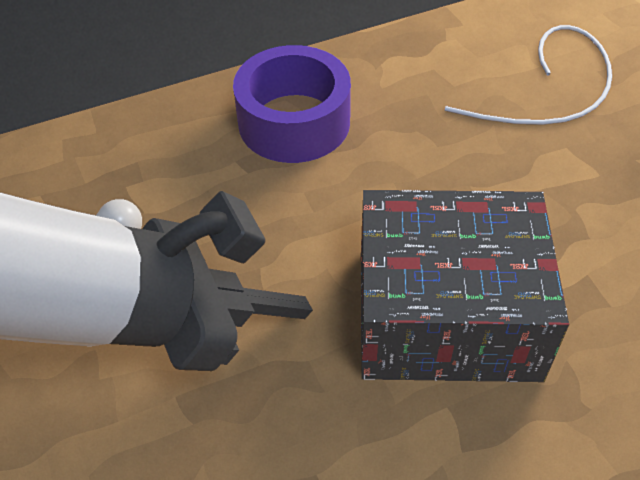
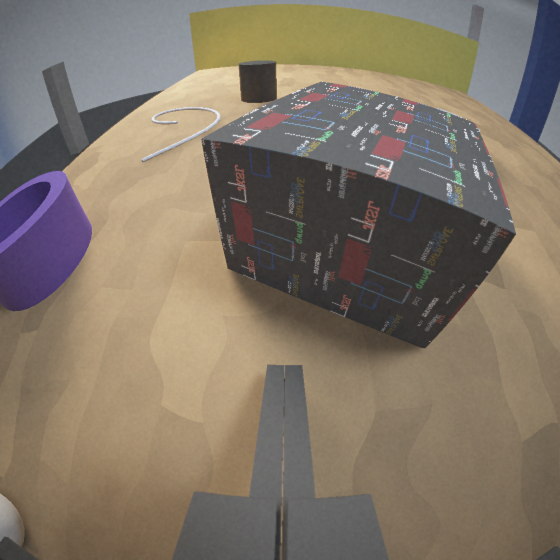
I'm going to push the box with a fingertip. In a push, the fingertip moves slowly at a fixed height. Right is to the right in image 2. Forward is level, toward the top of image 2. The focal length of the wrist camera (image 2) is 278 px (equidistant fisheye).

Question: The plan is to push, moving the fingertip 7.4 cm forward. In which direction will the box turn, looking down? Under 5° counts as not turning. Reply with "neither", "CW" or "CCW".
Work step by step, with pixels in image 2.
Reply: The push goes from (284, 374) to (282, 246).
In image 2, it goes mostly up.
The center of mass is at (370, 180). Projected to the push's height, it's at (360, 224).
The push's line passes left of the center of mass.
Pushing up, left of the center of mass, turns it clockwise.
Answer: CW
